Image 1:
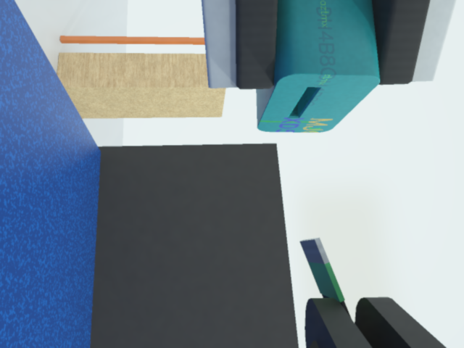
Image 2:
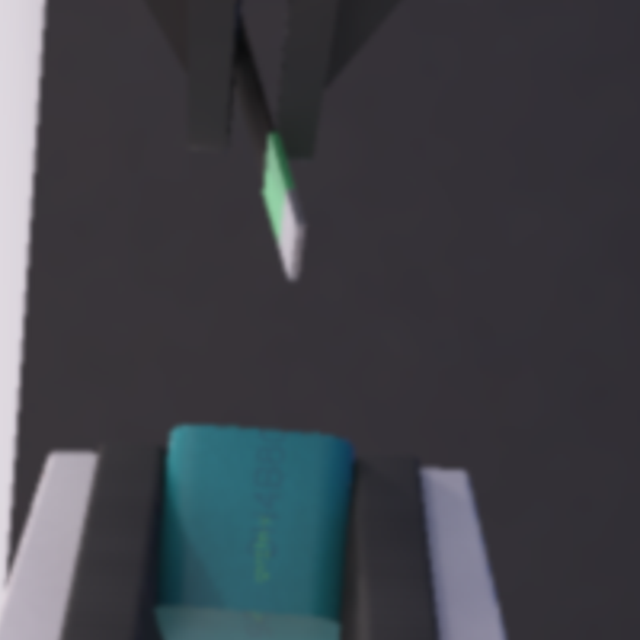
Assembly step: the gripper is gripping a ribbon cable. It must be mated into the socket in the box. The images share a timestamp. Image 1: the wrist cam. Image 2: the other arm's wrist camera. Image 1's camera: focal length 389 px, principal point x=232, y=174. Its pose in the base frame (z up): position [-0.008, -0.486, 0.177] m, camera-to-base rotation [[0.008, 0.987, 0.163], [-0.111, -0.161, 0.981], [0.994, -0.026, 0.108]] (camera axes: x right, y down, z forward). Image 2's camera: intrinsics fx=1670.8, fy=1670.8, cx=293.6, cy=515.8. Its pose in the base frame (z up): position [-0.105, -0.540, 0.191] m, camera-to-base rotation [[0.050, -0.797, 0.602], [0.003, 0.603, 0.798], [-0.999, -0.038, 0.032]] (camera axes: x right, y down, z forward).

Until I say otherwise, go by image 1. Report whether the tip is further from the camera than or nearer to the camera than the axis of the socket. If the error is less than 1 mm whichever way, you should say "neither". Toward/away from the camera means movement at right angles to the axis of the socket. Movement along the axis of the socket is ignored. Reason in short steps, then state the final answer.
Image 1: tip at x=308, y=239, socket at x=302, y=104
Image 2: tip at x=297, y=253, socket at x=284, y=469
Let g be the gap along the axis, d the offset away from image 1's camera, and s the offset to the right in image 1
s ≈ -0.3 mm
In image 1 it looks 22.9 mm out along the axis: 0.93 g + 0.38 d = 22.9
In image 2 it looks 21.2 mm out along the axis: 0.96 g - 0.28 d + 0.07 s = 21.2
Solving: g = 23.2 mm, d = 3.6 mm
Answer: further

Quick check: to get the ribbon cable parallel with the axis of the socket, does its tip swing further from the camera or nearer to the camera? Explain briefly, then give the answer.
If it were straight, the ribbon cable would be seen about 87° from end-on
It's seen about 93° from end-on
Its tail end leans 93 - 87 = 6° further from the camera, so its tip points nearer to the camera
Answer: further

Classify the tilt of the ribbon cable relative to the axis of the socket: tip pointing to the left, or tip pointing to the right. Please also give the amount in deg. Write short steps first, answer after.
Tip at x=308, y=239
10 mm back along its center line: x=331, y=296
If it were straight, that would be at x=311, y=300
The difference has a component of 20.1 px to the right
At about 6.16 px/mm, that's 20.1 / 6.16 = 3.3 mm
Its tail end leans asin(3.3 / 10) = 19° that way, so its tip points to the left
Answer: 19° left

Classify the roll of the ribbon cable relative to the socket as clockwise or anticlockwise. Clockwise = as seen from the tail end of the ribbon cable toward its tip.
anticlockwise
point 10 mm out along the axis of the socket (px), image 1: x=305, y=159
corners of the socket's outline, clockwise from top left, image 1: x=308, y=87, x=319, y=88, x=298, y=117, x=289, y=117
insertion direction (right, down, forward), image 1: [-0.01, -0.98, 0.21]
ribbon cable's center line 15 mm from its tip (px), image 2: x=258, y=120
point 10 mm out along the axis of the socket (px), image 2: x=293, y=367
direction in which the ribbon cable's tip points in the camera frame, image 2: [0.26, 0.93, -0.26]
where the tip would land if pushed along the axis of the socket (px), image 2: x=277, y=479
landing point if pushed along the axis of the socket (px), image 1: x=301, y=111

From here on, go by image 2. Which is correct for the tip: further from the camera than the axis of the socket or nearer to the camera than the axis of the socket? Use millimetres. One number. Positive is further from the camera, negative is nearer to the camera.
3.5
